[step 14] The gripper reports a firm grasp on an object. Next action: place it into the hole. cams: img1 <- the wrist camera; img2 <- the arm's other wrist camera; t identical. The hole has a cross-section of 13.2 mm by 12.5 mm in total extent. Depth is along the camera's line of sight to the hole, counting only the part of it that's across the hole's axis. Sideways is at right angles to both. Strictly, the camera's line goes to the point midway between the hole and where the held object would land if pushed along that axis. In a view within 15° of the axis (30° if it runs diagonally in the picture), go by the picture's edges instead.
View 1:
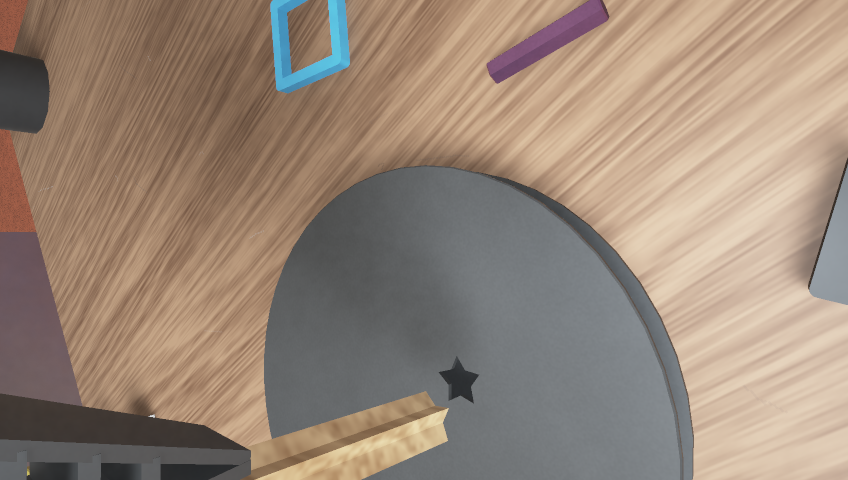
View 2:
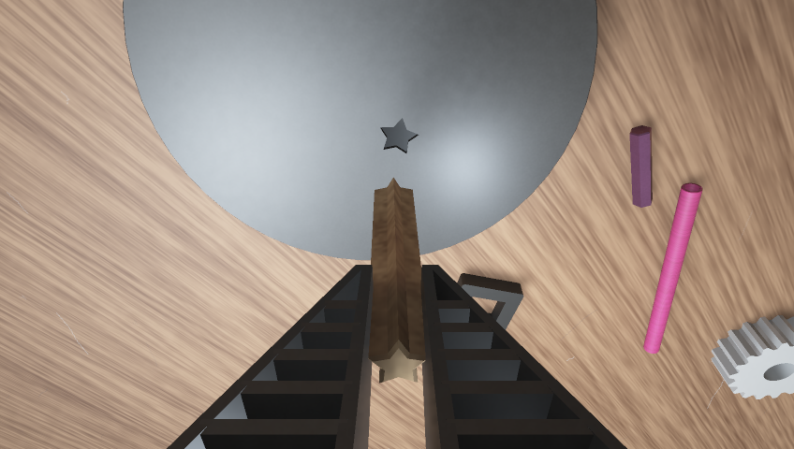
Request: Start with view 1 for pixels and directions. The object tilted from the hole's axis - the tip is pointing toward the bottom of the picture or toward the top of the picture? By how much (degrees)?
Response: 4° down
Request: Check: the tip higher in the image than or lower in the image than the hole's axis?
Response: lower
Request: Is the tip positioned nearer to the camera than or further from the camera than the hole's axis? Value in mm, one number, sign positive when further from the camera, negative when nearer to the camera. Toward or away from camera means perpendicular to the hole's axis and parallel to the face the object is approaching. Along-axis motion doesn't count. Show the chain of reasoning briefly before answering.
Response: View 1: tip at (433, 417), hole at (459, 381)
View 2: tip at (393, 194), hole at (398, 137)
Let g be the gap along the axis, d the offset away from view 1's camera, and s the offset downward in view 1
s ≈ 5.1 mm
In view 1 it looks 8.5 mm out along the axis: 0.59 g + 0.81 d - 0.03 s = 8.5
In view 2 it looks 16.9 mm out along the axis: 0.43 g - 0.76 d + 0.49 s = 16.9
Solving: g = 22.9 mm, d = -6.0 mm
So: -6.0
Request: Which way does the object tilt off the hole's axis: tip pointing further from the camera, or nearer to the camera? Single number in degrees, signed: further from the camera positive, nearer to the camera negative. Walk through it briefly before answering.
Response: If it were straight, the object would be seen about 40° from end-on
It's seen about 44° from end-on
Its tail end leans 44 - 40 = 4° further from the camera, so its tip points nearer to the camera
So: -4
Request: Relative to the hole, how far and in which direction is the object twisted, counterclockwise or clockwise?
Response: It's twisted 11° counterclockwise.
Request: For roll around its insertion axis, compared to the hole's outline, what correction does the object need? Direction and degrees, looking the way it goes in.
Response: Clockwise 11°
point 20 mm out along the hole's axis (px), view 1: (413, 401)
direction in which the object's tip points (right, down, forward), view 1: [0.67, 0.02, 0.75]
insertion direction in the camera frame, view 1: [0.59, -0.01, 0.80]
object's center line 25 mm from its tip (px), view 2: (394, 239)
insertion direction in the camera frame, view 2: [0.01, -0.59, 0.81]
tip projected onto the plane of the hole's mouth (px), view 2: (394, 158)
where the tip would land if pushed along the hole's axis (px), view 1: (484, 391)
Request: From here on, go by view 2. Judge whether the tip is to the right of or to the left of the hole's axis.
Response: left
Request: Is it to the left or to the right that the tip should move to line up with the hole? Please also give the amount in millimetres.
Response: 0.9 mm right
